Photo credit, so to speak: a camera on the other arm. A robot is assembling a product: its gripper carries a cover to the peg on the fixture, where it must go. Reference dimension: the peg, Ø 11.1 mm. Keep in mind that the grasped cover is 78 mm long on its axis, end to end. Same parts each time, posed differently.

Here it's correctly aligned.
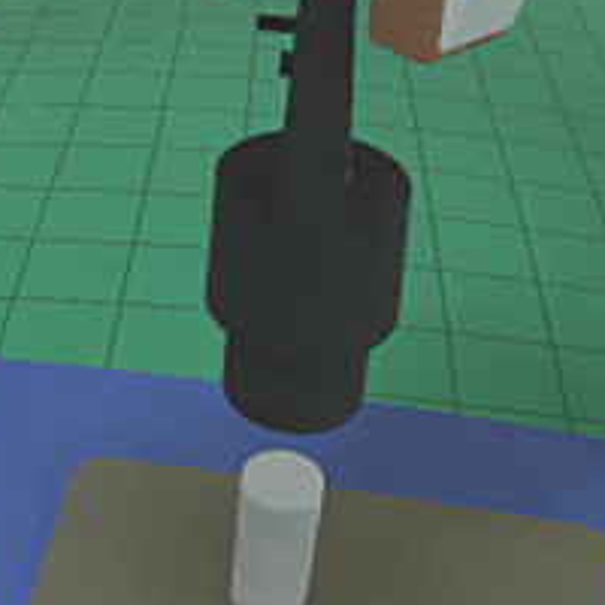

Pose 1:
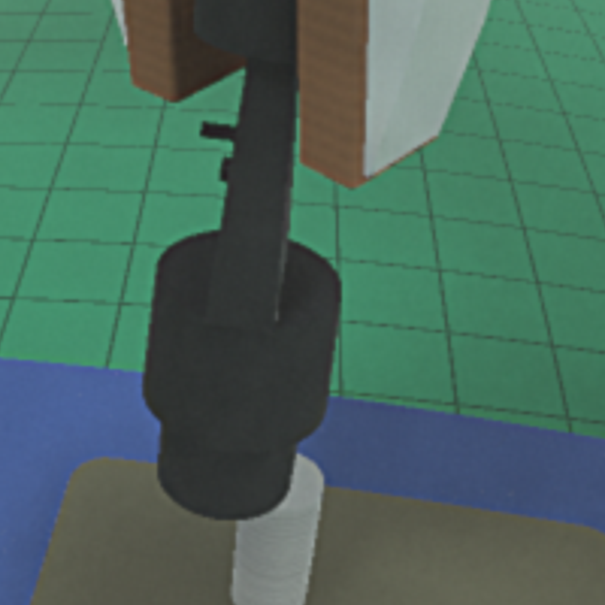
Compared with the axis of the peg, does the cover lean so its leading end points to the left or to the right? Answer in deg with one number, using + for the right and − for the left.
-2.9

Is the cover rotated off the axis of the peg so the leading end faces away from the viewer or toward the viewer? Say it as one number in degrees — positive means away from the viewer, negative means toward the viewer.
-3.7

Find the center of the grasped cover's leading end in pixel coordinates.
(223, 475)

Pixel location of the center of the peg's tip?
(282, 479)

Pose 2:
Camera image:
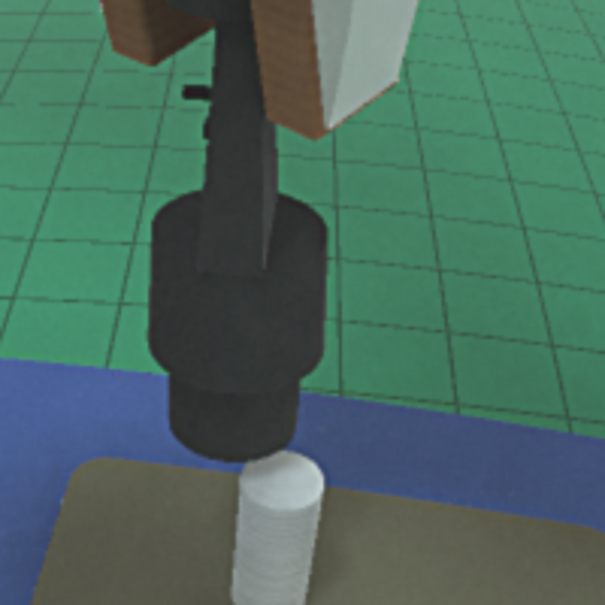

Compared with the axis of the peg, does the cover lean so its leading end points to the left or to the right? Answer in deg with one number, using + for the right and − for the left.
0.9

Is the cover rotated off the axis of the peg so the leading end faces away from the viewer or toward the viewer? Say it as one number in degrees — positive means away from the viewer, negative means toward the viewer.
-2.7

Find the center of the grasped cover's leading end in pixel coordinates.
(232, 421)

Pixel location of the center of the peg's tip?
(282, 479)

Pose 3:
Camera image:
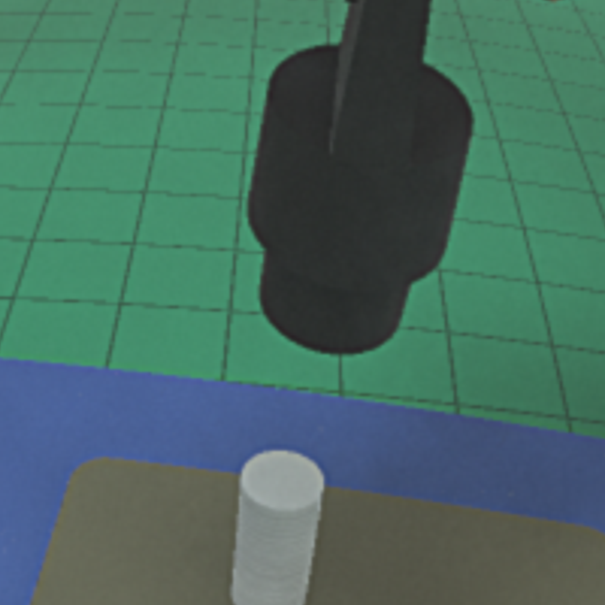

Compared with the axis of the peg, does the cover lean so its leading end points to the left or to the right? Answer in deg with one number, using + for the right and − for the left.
-3.5

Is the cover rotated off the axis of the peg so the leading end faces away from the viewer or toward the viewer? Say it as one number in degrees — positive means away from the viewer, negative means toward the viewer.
9.7

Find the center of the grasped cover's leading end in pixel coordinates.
(330, 302)

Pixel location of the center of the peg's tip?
(282, 479)

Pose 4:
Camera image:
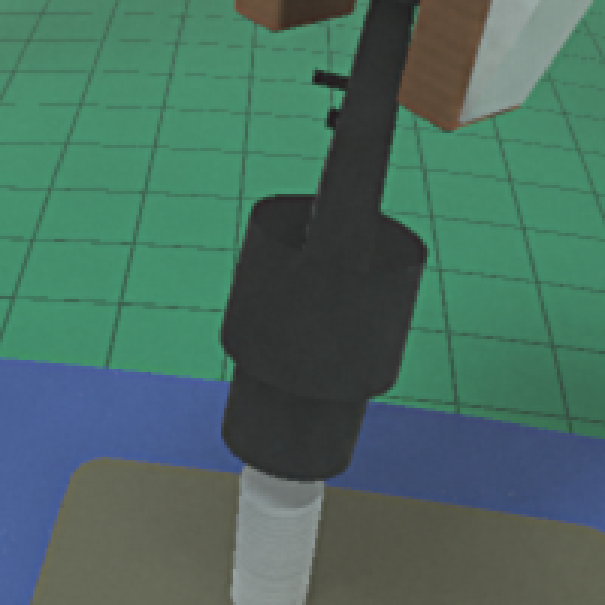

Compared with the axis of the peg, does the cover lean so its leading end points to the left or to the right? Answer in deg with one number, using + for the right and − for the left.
-6.9

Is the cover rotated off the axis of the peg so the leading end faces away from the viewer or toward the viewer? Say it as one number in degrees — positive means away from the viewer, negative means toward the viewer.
-11.3

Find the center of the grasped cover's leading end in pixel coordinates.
(286, 443)

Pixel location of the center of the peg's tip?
(282, 479)

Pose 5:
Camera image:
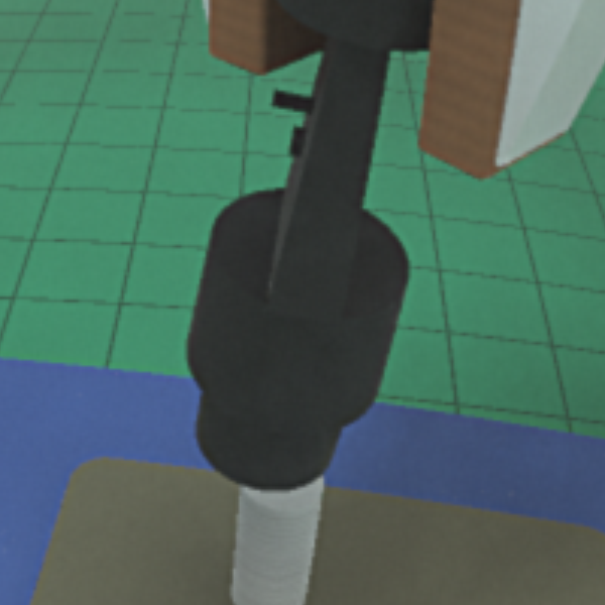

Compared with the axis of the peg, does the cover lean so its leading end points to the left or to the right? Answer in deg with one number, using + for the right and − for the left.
-6.0

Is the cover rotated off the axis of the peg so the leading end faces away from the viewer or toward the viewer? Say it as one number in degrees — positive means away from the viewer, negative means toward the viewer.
5.2

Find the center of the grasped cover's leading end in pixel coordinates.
(264, 437)

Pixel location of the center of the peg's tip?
(282, 479)

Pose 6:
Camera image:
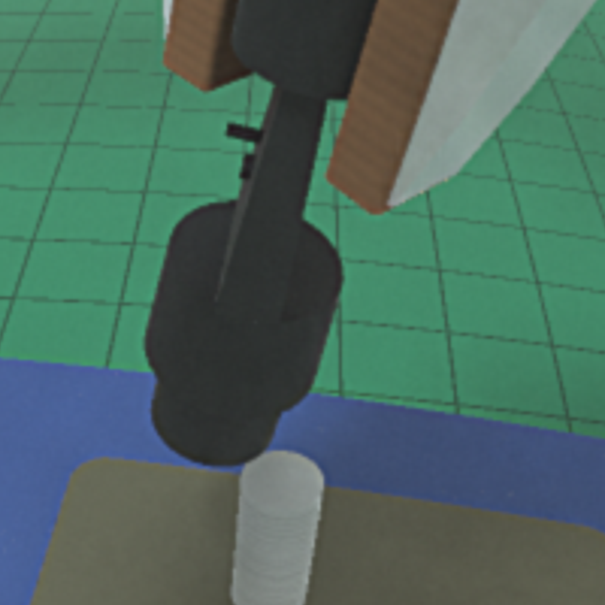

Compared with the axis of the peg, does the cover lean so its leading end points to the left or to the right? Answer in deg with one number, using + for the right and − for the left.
-8.7

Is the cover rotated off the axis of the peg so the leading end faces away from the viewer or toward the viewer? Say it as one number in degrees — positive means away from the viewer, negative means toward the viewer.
7.4

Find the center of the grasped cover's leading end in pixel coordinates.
(212, 417)

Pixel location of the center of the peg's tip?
(282, 479)

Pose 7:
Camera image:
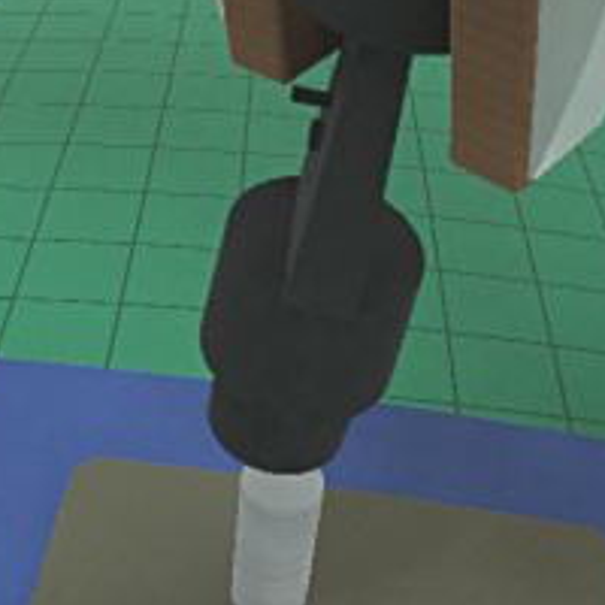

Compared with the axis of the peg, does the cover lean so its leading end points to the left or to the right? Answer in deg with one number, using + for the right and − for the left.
-6.6

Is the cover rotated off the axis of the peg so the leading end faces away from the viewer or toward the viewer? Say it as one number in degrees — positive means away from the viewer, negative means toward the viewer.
8.4

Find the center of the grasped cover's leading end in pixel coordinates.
(276, 419)

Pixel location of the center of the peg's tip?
(282, 479)
